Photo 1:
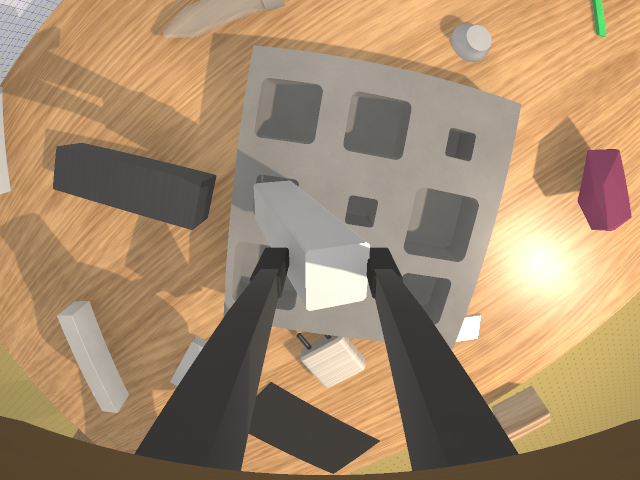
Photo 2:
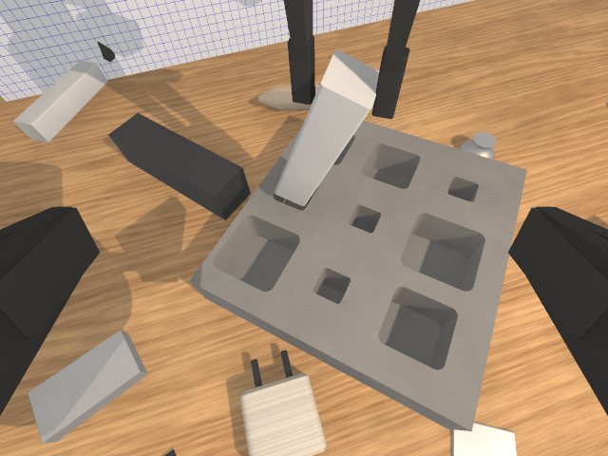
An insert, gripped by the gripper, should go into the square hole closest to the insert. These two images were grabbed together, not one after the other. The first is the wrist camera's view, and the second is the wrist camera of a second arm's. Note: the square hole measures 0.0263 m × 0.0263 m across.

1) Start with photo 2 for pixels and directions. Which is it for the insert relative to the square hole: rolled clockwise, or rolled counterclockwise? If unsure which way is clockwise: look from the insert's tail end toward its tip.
counterclockwise

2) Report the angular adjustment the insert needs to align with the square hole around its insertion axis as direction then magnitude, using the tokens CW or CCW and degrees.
CW 9

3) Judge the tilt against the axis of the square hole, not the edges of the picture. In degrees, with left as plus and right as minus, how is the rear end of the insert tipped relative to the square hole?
-17°

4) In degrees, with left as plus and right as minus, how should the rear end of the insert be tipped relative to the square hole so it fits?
+17°

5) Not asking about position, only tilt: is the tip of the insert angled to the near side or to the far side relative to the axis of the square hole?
far side

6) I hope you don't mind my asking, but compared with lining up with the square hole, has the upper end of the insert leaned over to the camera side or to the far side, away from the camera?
Camera side

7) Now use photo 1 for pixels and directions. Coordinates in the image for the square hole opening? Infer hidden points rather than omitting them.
(275, 197)

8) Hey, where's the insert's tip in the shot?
(273, 200)

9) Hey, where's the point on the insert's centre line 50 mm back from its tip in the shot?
(296, 228)

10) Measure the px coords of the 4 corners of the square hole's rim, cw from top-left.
(257, 173), (299, 180), (293, 221), (252, 215)

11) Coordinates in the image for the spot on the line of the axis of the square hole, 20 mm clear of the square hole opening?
(270, 204)

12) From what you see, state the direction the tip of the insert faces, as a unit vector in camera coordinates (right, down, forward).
[-0.35, -0.38, 0.86]

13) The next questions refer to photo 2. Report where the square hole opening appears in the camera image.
(295, 191)

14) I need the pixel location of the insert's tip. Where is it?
(294, 186)

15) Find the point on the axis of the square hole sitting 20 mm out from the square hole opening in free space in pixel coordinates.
(293, 173)

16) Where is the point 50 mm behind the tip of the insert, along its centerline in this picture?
(315, 147)

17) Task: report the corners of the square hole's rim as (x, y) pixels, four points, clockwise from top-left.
(288, 173), (319, 184), (303, 211), (271, 198)

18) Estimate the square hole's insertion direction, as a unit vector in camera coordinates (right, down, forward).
[0.04, 0.51, 0.86]

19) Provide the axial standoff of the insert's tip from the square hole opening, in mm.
6.3 mm

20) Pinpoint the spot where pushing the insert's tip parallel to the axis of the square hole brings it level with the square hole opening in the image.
(295, 192)

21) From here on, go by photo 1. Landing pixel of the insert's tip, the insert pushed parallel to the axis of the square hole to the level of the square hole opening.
(275, 198)
